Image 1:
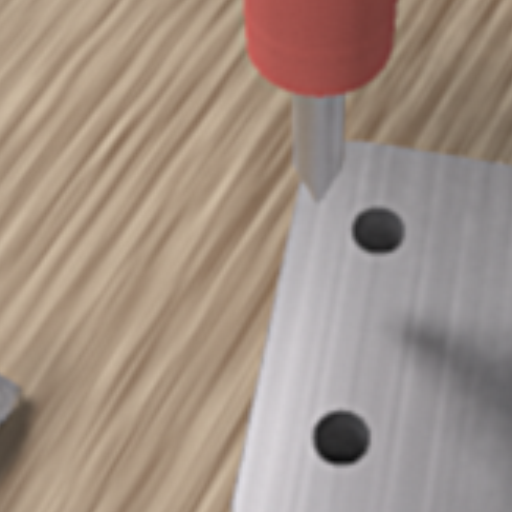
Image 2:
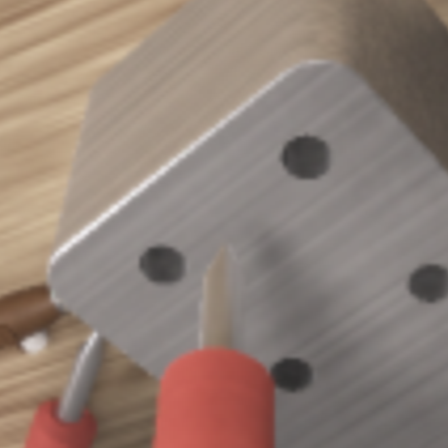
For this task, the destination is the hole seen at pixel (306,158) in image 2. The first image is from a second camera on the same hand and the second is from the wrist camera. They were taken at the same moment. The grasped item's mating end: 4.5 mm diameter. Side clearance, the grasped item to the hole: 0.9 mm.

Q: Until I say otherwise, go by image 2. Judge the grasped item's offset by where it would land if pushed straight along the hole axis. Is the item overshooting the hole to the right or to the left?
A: left
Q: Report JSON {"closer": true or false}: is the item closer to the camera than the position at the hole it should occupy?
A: {"closer": false}
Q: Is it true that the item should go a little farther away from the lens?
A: No
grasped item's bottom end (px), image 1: (317, 200)
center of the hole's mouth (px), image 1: (378, 230)
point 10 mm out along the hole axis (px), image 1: (382, 184)
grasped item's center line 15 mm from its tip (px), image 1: (319, 108)
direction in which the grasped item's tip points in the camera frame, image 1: [-0.03, 0.35, 0.93]
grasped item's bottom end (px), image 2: (226, 244)
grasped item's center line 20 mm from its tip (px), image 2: (219, 364)
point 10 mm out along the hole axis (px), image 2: (305, 206)
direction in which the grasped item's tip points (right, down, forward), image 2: [-0.06, -0.72, 0.69]
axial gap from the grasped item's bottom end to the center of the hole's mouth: 17 mm
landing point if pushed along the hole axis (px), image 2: (233, 159)
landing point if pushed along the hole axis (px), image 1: (319, 277)
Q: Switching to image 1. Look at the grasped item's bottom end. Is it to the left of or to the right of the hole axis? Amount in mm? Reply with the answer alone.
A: 6 mm left
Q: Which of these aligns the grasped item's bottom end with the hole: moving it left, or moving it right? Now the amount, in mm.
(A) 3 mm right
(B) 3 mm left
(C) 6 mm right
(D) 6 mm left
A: C
